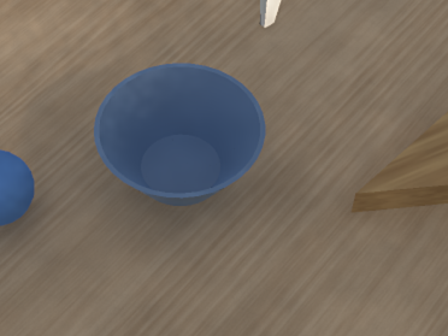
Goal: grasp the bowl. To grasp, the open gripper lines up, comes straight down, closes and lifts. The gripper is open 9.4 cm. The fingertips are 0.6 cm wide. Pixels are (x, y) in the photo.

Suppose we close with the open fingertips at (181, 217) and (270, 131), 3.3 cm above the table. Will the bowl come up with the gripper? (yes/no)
no
